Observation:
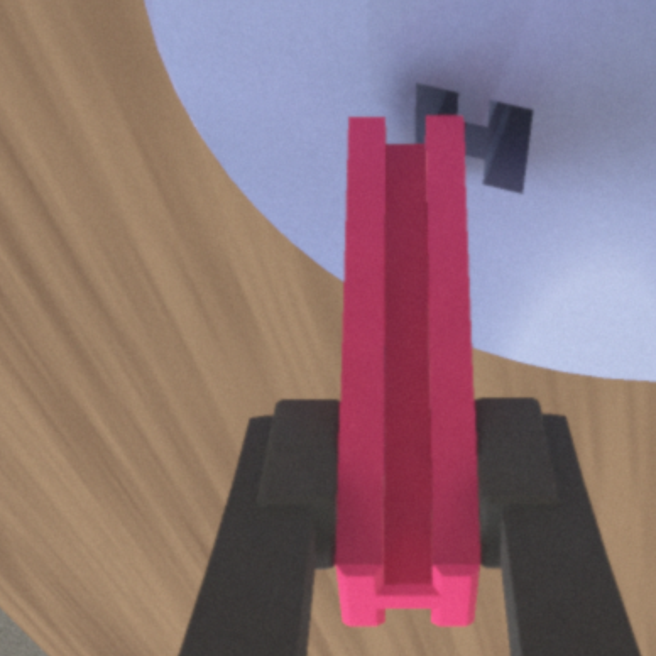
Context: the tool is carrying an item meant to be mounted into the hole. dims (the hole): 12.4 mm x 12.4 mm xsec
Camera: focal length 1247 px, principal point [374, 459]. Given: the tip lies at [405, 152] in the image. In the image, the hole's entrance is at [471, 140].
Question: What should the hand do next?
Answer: Tilt the item's tail end 17° left and 5° away from the camera, pivoting on its tip. Move the item 5.8 mm right and 1.8 mm towards the camera. Then slide it straight in.
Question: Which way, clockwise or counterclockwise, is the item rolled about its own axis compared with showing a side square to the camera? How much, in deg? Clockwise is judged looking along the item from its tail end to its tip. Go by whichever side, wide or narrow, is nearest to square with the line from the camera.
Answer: 0°
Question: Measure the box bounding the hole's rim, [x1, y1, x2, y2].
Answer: [414, 85, 533, 191]
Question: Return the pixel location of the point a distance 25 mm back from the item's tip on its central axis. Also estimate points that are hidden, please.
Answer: [406, 346]
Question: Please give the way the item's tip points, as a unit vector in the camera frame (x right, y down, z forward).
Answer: [0.01, -0.86, 0.51]
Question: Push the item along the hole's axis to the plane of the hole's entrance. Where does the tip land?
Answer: [416, 129]
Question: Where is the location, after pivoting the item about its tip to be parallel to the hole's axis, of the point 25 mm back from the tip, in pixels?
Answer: [325, 337]
